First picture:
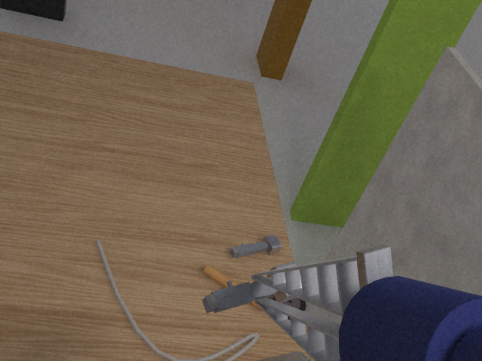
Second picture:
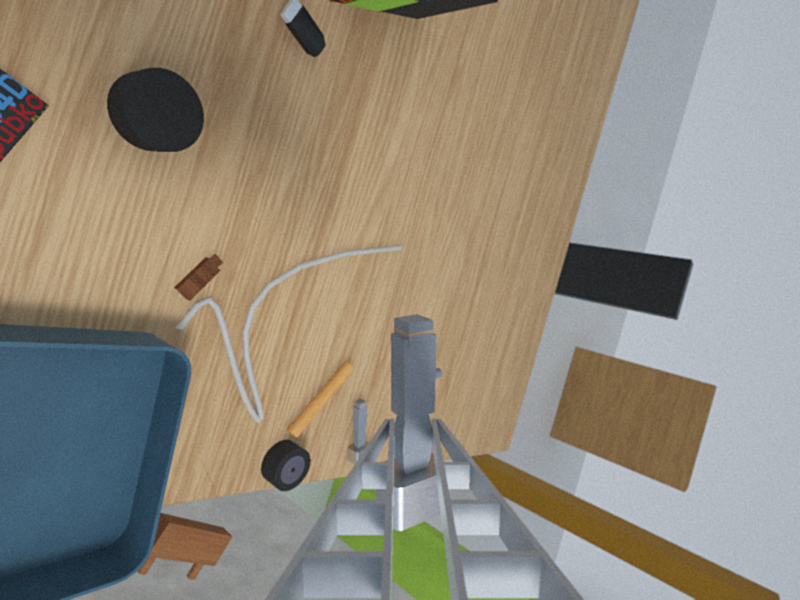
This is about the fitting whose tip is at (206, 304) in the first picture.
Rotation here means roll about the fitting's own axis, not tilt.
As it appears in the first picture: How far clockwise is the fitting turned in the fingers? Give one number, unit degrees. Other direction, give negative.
-31
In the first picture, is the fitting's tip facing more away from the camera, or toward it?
toward
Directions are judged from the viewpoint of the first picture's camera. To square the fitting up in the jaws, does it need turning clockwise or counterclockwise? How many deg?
31° clockwise
